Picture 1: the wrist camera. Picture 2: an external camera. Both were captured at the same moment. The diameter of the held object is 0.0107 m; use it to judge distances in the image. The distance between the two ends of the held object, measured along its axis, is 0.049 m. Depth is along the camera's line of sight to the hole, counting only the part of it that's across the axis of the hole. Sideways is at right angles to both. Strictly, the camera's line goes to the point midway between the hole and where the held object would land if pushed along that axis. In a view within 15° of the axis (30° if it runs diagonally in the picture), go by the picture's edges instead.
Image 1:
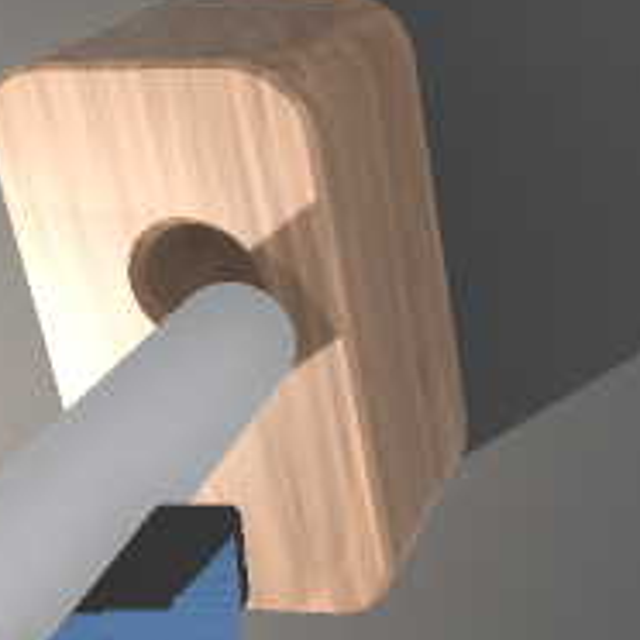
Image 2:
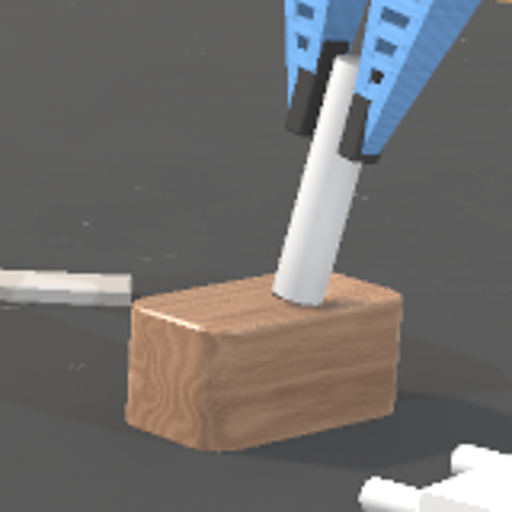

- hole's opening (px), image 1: (198, 285)
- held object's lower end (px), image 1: (235, 339)
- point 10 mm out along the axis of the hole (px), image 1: (138, 339)
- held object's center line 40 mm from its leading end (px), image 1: (11, 586)
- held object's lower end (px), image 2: (297, 295)
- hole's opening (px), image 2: (302, 295)
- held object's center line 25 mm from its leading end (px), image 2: (329, 179)
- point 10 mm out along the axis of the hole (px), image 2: (306, 247)
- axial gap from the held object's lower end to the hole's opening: 1 mm
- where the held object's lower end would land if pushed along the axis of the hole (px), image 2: (297, 301)
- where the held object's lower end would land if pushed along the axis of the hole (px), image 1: (241, 333)
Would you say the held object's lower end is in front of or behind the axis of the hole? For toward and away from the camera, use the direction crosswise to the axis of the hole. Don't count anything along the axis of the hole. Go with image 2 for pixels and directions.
in front
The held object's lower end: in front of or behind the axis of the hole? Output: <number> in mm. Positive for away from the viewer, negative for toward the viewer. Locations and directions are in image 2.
-6
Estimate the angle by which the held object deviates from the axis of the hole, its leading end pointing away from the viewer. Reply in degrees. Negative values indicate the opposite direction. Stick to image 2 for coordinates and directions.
1.1
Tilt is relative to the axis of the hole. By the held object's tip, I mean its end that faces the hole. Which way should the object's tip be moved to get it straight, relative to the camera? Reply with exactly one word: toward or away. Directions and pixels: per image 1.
toward
